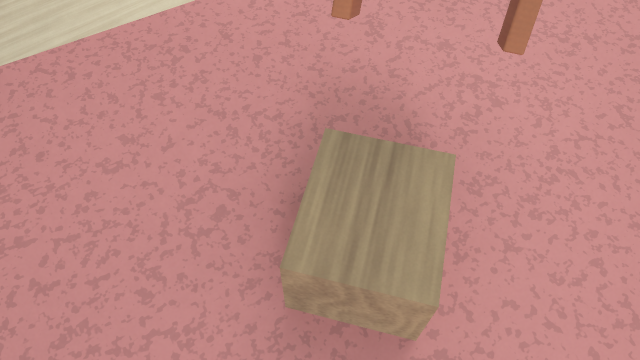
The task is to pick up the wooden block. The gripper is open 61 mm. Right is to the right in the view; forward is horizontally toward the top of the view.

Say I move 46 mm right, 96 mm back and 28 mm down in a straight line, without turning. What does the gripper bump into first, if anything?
The wooden block
